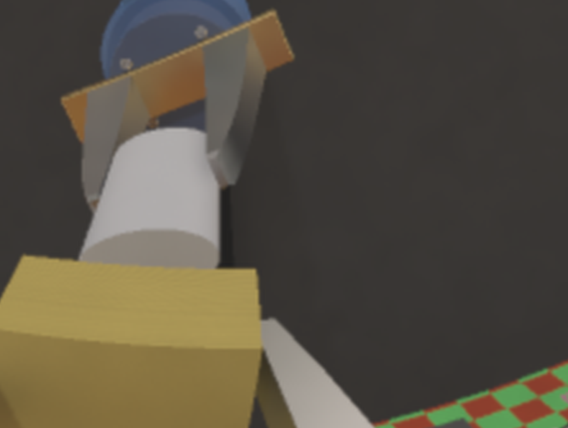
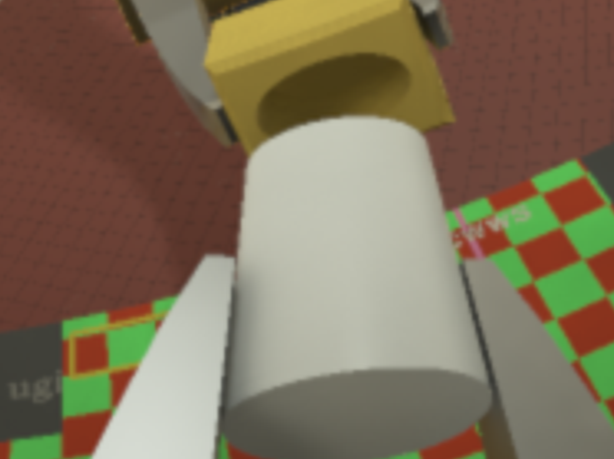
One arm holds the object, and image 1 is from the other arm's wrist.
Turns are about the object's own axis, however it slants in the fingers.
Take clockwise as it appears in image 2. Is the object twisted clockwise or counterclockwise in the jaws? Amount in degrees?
Counterclockwise, 13°
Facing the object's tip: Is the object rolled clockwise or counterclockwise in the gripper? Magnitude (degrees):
Clockwise, 13°
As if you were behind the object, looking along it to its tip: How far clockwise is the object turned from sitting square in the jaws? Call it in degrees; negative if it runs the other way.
-13
